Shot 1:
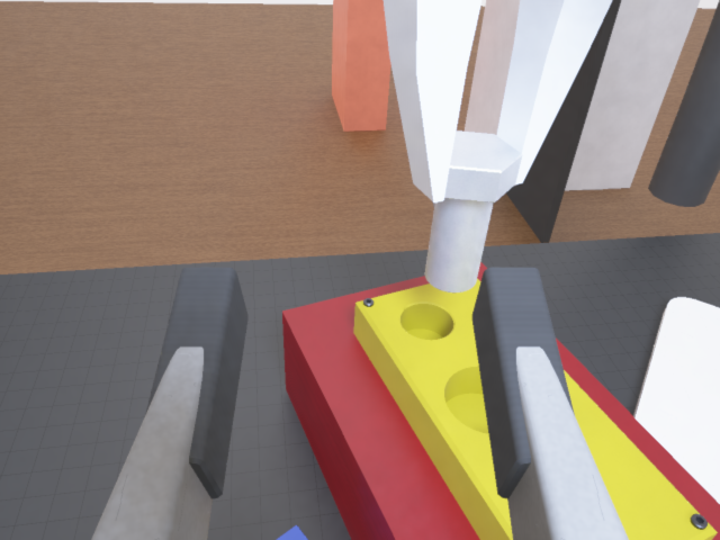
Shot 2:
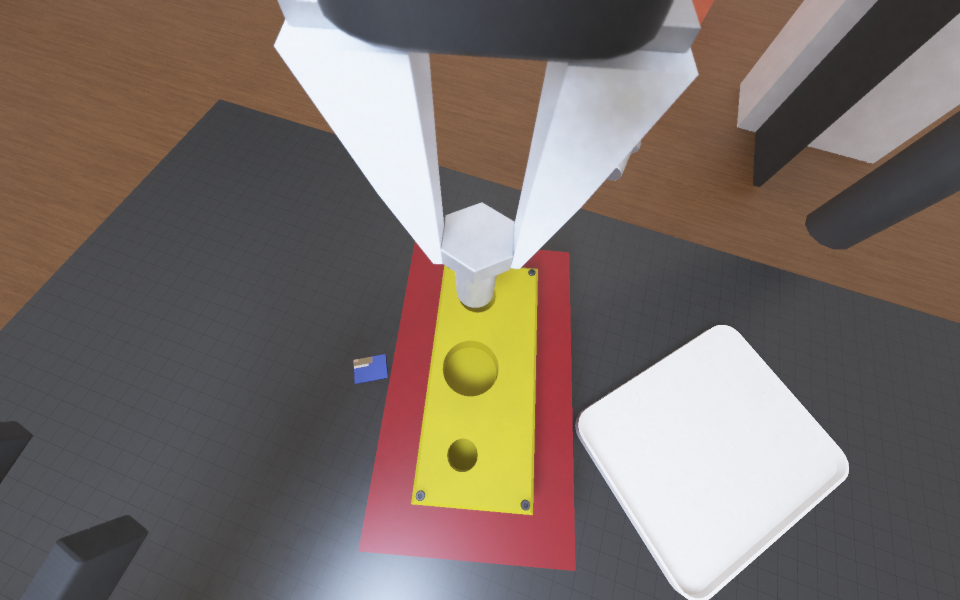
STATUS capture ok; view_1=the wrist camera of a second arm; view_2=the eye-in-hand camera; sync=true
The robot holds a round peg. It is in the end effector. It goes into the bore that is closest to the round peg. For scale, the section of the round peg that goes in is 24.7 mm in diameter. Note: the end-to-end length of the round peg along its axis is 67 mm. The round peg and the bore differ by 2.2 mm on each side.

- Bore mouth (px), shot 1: (427, 320)
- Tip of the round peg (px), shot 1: (450, 278)
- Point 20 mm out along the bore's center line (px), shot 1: (431, 291)
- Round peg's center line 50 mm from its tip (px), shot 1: (466, 186)
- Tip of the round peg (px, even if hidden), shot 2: (475, 291)
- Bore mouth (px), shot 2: (477, 294)
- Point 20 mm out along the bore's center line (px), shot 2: (478, 283)
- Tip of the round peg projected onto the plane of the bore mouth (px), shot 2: (474, 312)
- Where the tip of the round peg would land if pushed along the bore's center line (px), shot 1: (439, 339)
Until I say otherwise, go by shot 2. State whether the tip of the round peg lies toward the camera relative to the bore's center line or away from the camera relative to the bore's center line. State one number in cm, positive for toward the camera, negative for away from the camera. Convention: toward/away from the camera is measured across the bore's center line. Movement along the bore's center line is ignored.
1.54
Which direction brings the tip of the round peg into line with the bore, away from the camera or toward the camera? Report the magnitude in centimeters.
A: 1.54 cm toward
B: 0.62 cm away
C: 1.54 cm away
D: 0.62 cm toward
C
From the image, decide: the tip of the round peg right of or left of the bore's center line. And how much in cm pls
Left, 0.18 cm
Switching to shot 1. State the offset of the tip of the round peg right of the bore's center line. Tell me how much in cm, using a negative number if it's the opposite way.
0.79
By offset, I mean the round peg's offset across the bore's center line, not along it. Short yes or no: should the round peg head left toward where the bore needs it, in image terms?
Yes
